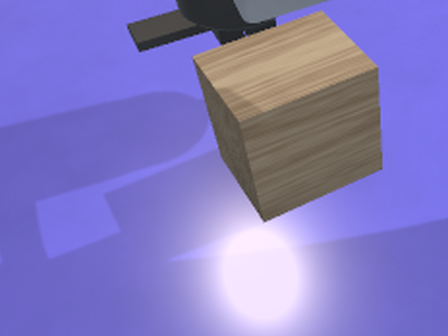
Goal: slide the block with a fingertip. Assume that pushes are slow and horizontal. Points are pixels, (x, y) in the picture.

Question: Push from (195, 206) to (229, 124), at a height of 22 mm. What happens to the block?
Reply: It slides, and turns clockwise by about 25° (seen from above).

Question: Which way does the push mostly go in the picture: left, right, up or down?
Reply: up
